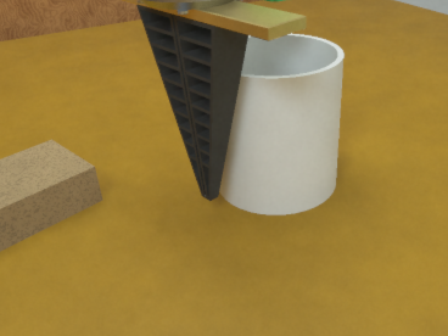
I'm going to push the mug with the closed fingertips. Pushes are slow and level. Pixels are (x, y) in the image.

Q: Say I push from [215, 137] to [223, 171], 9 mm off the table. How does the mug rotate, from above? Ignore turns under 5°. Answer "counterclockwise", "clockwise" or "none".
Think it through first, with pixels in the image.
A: In the image, it goes mostly down.
The center of mass is at [272, 126]. Projected to the push's height, it's at [272, 165].
The push's line passes left of the center of mass.
Pushing down, left of the center of mass, turns it counterclockwise.
Answer: counterclockwise
